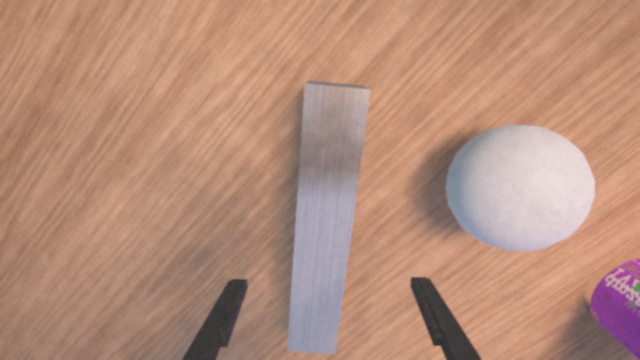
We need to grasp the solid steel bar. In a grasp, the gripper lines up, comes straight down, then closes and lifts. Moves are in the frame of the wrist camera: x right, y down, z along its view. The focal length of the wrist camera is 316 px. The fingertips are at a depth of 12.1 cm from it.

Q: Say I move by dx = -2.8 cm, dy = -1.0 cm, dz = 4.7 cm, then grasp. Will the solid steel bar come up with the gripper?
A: No

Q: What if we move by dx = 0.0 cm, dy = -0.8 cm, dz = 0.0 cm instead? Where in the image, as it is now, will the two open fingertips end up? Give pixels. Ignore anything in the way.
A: [247, 261] and [410, 260]

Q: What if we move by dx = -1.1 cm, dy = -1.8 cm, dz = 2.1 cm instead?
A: [233, 228] and [371, 226]

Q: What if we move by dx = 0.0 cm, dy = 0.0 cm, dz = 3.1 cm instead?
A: [262, 262] and [391, 260]

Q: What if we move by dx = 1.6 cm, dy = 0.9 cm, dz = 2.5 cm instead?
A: [294, 284] and [429, 283]

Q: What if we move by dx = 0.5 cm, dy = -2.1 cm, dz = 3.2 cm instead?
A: [272, 217] and [400, 215]

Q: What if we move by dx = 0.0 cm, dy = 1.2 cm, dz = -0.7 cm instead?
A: [243, 322] and [416, 320]
